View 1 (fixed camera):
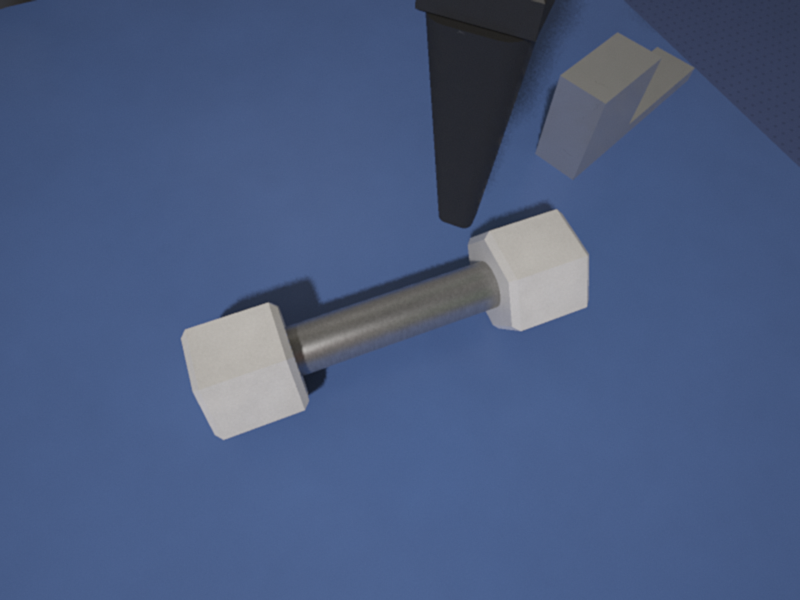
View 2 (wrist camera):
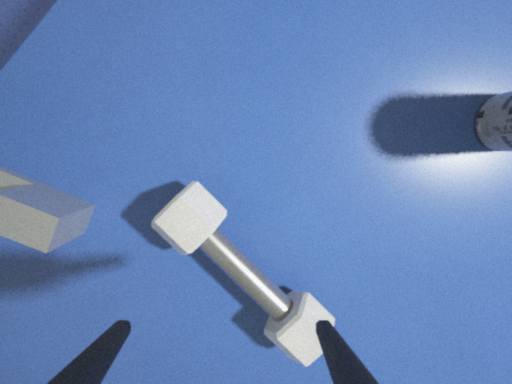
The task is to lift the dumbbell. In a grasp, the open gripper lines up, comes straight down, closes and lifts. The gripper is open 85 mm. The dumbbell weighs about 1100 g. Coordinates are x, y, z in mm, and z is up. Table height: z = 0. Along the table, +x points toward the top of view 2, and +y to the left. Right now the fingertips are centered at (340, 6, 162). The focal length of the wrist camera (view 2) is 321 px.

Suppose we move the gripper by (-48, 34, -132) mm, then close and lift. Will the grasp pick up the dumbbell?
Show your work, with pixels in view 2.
Open fingertips: (148, 295) and (245, 295)
Their height above the table: 30 mm
Way in: a finger hits the dumbbell at (252, 294).
Answer: No.
